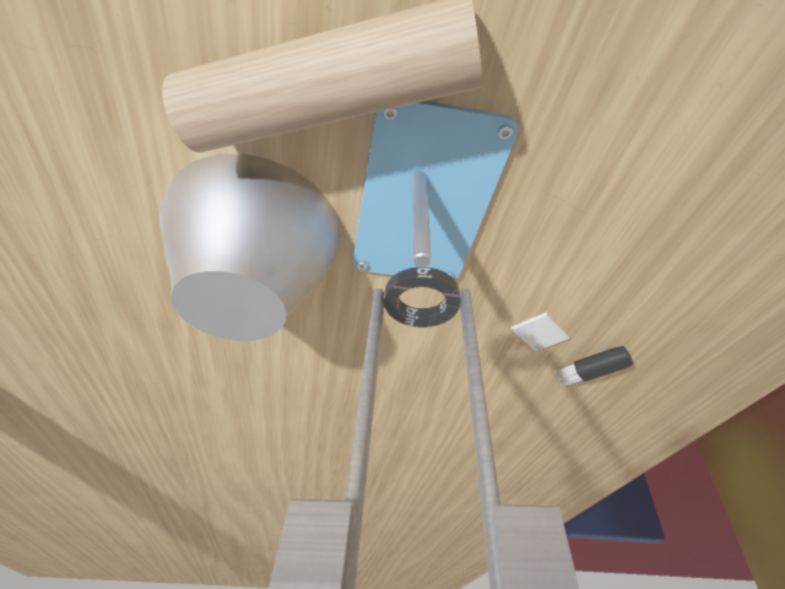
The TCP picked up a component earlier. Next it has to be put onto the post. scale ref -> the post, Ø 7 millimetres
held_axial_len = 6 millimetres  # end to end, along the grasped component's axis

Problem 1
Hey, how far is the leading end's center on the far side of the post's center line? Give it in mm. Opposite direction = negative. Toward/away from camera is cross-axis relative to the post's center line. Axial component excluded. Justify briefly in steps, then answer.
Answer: Leading end at (422, 292), post at (422, 261)
Gap along the axis ≈ 7.6 mm
Pushed straight on, it lands at (421, 277)
Its miss has a component of 16.8 px further from the camera
Scale that way ≈ 1.79 px/mm
Offset = 16.8 / 1.79 = 9.4 mm
=> +9.4
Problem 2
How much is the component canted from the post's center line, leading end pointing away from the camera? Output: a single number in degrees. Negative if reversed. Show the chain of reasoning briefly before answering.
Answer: If it were straight, the component would be seen about 49° from end-on
It's seen about 48° from end-on
Its tail end leans 49 - 48 = 1° nearer to the camera, so its leading end points further from the camera
=> +1
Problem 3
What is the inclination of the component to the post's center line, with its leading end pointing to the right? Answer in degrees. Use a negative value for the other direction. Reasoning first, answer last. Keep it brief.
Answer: Leading end at (422, 292)
10 mm back along its center line: (421, 312)
If it were straight, that would be at (422, 313)
The difference has a component of 0.9 px to the left
At about 2.72 px/mm, that's 0.9 / 2.72 = 0.3 mm
Its tail end leans asin(0.3 / 10) = 2° that way, so its leading end points to the right
=> +2
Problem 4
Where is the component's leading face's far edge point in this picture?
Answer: (422, 316)
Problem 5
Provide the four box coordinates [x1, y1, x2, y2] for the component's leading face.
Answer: [384, 266, 459, 316]
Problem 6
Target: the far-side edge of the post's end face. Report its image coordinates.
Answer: (422, 266)
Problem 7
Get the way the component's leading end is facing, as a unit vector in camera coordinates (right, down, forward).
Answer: [0.05, -0.75, 0.66]
